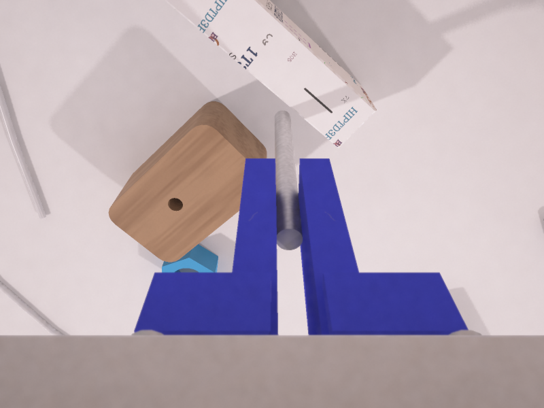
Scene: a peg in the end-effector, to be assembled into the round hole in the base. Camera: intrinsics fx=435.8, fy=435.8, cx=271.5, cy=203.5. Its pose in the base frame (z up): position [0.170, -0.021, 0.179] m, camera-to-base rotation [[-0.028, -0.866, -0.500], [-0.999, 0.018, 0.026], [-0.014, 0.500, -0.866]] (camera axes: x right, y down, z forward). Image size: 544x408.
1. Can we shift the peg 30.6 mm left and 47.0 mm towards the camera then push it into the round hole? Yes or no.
No. That move goes the wrong way. Move the peg 30.6 mm left and 47.0 mm away from the camera. Then push it straight in.

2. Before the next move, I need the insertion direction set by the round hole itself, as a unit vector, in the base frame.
[0.00, 0.00, -1.00]

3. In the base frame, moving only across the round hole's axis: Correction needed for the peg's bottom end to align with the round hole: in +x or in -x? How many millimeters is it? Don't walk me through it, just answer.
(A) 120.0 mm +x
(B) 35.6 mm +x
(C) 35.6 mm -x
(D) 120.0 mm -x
C

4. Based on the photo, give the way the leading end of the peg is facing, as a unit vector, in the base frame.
[0.04, 0.01, -1.00]

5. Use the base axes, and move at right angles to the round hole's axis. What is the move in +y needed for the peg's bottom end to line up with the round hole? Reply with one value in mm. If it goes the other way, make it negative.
43.3

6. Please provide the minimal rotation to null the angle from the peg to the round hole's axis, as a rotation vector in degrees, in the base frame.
[-1, 2, 0]
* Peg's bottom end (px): (282, 118)
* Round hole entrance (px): (175, 204)
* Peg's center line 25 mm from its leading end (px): (284, 148)
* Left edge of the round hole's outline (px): (168, 202)
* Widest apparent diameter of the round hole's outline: 15 px
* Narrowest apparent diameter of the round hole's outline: 13 px
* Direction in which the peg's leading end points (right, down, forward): [0.00, -0.53, 0.85]
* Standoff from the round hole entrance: 2.6 mm
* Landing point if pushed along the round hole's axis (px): (282, 115)
